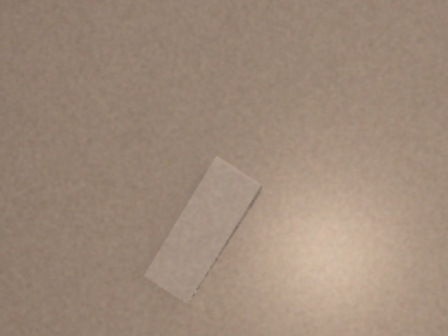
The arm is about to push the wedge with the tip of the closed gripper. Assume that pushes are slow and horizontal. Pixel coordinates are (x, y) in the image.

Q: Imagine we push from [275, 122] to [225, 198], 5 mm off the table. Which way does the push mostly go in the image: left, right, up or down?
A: down

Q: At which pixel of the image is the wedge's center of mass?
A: [212, 216]

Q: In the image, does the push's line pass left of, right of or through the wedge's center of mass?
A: Through it

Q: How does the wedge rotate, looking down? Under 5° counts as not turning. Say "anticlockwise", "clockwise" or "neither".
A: neither
